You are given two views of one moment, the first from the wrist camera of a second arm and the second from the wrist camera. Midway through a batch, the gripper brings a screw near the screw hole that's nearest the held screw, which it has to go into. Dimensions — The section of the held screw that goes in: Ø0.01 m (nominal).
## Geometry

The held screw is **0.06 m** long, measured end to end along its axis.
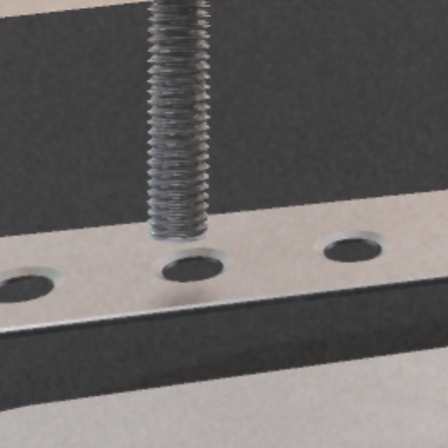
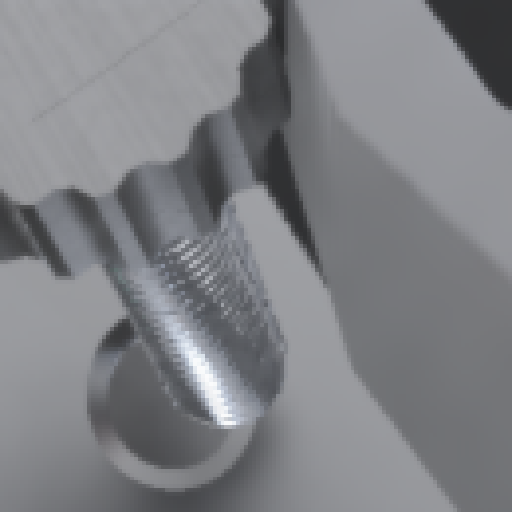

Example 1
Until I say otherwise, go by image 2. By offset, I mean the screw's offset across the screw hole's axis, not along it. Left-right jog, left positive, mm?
4 mm
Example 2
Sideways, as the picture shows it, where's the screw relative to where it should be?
Too far right
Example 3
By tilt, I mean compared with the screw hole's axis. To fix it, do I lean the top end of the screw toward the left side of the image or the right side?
Right side
